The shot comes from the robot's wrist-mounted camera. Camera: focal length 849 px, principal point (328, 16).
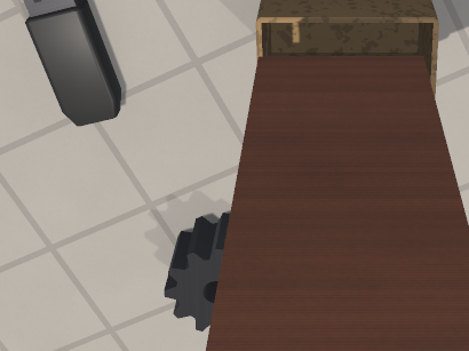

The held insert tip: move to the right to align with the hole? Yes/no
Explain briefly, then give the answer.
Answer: Tip at (340, 91), hole at (347, 63)
Gap along the axis ≈ 9.4 mm
Pushed straight in, it lands at (340, 75)
Its miss has a component of 7.3 px to the left
Scale that way ≈ 3.9 px/mm
Offset = 7.3 / 3.9 = 1.9 mm
Answer: yes
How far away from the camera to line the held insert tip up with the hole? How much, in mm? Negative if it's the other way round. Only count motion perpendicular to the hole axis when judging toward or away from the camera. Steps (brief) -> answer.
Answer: Tip at (340, 91), hole at (347, 63)
Gap along the axis ≈ 9.4 mm
Pushed straight in, it lands at (340, 75)
Its miss has a component of 11.9 px further from the camera
Scale that way ≈ 3.54 px/mm
Offset = 11.9 / 3.54 = 3.4 mm
Answer: -3.4
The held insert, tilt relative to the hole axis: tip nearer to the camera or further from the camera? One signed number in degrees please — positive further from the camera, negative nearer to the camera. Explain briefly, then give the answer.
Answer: Tip at (340, 91)
50 mm back along its center line: (345, 208)
If it were straight, that would be at (344, 208)
The difference has a component of 0.0 px nearer to the camera
At about 4.42 px/mm, that's 0.0 / 4.42 = 0.0 mm
Its back end leans asin(0.0 / 50) = 0° that way
Answer: 0
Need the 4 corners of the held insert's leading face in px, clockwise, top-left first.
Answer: (258, 56), (423, 56), (420, 126), (260, 126)
